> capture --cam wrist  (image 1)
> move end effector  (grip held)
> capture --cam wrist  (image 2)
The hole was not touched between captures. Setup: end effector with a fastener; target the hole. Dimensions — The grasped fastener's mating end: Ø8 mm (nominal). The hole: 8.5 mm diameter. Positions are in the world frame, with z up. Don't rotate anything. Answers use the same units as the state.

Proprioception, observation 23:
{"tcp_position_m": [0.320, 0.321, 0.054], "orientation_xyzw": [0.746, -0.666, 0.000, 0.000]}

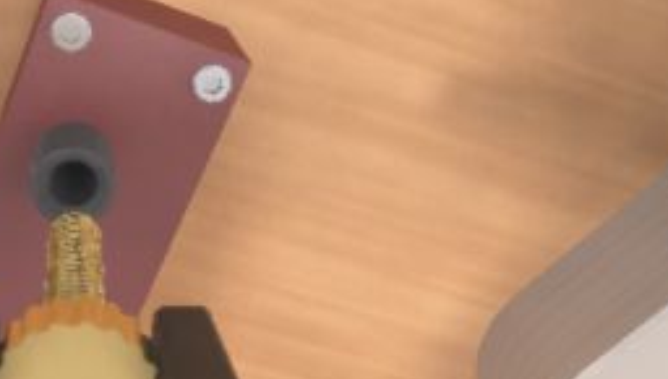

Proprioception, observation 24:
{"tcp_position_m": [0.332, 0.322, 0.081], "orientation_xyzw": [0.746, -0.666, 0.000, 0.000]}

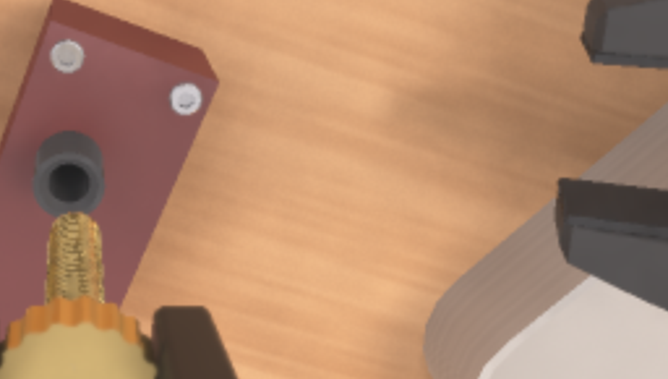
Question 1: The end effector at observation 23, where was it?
[0.320, 0.321, 0.054]
